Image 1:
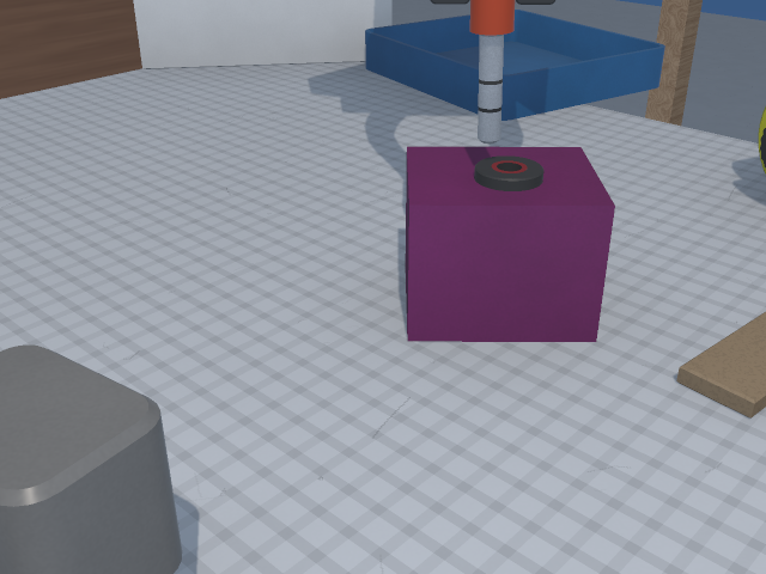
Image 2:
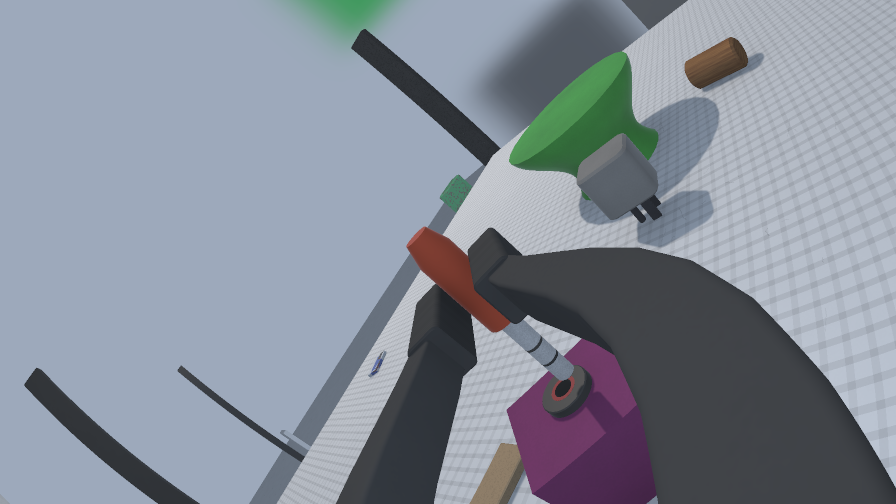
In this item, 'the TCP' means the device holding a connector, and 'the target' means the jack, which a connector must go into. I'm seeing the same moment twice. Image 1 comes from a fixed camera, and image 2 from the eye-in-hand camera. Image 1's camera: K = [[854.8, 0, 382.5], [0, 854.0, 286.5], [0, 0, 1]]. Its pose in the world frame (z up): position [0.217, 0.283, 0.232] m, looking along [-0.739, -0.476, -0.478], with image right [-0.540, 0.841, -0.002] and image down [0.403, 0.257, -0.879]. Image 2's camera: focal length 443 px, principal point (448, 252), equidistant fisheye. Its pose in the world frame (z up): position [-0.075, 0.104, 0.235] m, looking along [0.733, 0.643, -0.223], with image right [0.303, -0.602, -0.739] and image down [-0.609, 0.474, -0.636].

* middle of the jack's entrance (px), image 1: (509, 167)
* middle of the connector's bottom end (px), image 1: (489, 141)
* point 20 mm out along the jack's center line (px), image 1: (514, 95)
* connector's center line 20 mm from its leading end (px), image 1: (490, 68)
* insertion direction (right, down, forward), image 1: [0.00, 0.88, 0.48]
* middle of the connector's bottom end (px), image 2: (567, 373)
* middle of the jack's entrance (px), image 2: (563, 388)
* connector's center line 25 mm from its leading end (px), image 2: (515, 327)
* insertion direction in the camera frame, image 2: [0.74, 0.64, 0.22]
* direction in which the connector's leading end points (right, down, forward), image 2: [0.72, 0.66, 0.24]
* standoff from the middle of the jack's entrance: 6.0 mm
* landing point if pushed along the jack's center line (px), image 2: (579, 383)
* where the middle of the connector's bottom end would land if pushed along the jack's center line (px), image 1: (487, 161)

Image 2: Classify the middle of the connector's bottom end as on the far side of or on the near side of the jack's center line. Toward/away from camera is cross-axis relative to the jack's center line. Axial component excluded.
near side

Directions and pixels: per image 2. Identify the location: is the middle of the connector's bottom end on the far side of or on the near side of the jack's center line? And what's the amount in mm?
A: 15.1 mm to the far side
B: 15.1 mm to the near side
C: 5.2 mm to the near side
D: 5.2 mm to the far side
C

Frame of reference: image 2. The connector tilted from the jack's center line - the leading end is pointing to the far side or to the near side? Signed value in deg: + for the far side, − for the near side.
+1

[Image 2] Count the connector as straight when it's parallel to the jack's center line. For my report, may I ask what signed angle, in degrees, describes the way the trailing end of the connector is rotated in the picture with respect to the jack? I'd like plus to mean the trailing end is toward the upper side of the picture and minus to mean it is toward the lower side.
+2°

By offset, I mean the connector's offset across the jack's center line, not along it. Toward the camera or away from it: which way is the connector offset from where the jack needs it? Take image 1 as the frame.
Away
